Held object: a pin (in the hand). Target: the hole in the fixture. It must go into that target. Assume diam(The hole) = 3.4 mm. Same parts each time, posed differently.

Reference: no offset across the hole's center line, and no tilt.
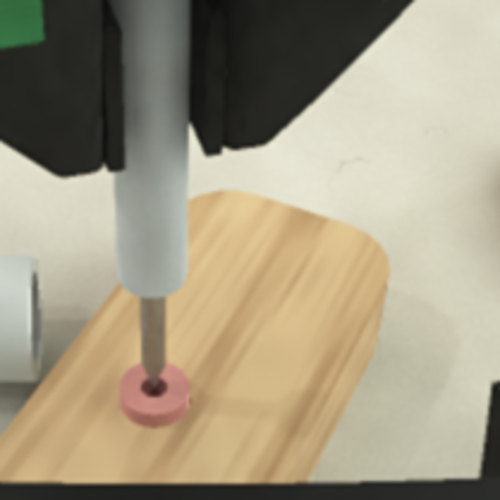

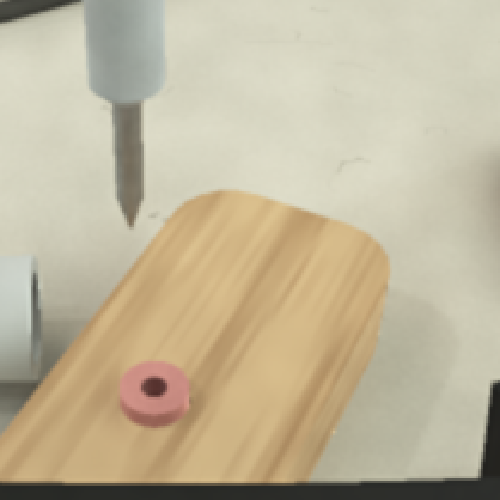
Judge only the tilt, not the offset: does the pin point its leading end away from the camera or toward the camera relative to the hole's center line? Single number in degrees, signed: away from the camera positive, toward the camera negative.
0

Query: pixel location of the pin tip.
(130, 226)

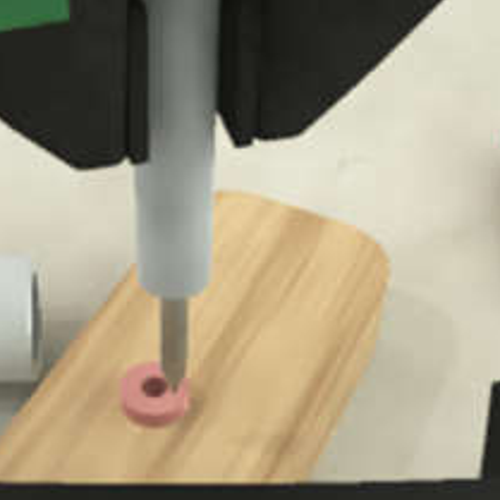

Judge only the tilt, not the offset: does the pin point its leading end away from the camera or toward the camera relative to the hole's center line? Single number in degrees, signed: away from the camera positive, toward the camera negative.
0

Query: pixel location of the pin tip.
(173, 392)

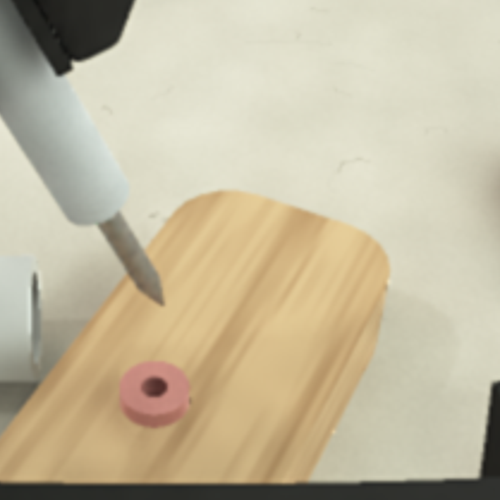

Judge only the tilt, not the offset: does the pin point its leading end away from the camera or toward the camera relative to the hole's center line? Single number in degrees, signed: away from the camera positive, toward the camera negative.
4

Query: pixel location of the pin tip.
(163, 305)

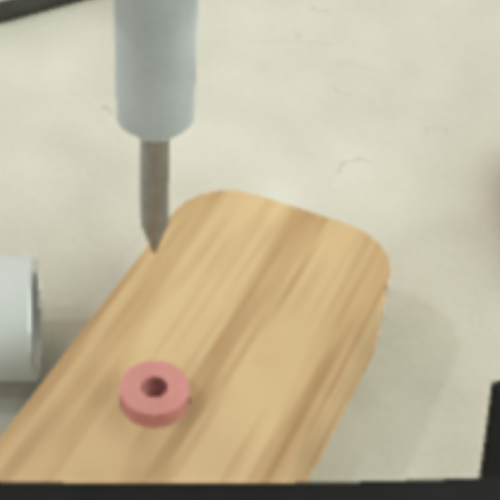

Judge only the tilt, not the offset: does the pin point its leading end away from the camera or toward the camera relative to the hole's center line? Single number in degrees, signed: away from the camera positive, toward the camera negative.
3

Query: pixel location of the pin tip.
(154, 251)
